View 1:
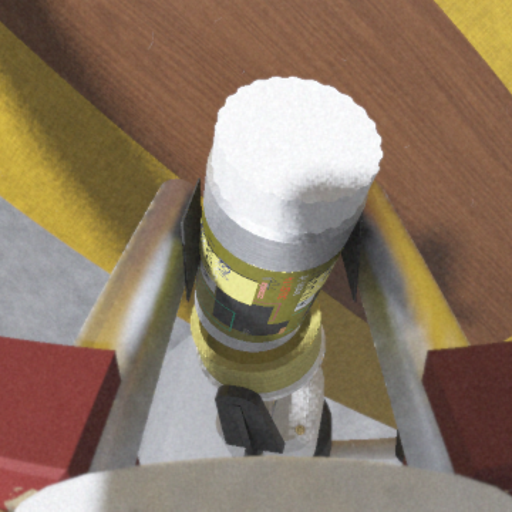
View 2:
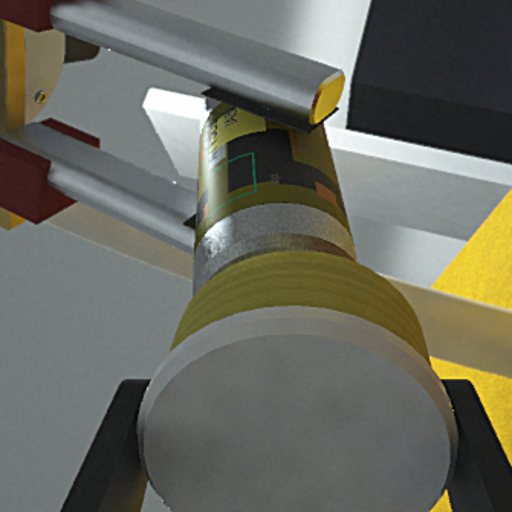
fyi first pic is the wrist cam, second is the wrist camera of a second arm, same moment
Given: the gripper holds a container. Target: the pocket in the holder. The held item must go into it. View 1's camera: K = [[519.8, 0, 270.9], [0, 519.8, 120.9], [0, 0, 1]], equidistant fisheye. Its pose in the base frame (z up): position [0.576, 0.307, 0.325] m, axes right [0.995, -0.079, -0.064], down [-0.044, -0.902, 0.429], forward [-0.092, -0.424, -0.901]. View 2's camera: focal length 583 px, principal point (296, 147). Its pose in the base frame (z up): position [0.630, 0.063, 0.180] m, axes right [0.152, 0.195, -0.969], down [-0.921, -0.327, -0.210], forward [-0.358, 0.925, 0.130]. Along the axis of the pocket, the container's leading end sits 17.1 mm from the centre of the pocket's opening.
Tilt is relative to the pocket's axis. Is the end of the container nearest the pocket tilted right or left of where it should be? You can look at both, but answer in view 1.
left
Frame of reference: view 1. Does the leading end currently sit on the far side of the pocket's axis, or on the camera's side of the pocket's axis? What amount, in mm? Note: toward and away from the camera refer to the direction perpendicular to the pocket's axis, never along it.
Camera's side, 5 mm
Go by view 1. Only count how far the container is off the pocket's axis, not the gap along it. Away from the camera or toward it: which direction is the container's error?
Toward the camera.
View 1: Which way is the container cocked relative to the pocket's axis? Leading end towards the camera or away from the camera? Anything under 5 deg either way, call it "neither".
Away
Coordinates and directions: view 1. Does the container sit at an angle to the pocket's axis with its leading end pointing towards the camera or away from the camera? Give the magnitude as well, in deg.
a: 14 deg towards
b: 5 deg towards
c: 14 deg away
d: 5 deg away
c
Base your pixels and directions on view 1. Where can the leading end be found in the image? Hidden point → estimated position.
(250, 301)
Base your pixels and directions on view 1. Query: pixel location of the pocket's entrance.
(254, 315)
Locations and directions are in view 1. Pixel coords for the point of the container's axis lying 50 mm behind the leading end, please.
(272, 227)
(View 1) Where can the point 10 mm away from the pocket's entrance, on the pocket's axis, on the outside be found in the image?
(251, 301)
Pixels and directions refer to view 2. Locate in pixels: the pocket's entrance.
(299, 358)
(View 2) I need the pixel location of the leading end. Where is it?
(278, 300)
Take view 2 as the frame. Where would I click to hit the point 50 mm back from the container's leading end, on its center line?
(265, 164)
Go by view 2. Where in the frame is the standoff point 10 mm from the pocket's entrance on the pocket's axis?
(301, 326)
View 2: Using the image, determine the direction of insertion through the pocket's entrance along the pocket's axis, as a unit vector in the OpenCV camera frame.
[-0.03, 0.36, -0.93]
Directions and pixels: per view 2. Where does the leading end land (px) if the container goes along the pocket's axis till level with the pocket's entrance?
(273, 351)
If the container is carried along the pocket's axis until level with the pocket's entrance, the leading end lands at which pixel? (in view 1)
(255, 327)
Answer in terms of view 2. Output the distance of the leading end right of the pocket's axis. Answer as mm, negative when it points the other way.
-5
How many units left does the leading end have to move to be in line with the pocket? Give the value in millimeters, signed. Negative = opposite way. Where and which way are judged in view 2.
-5
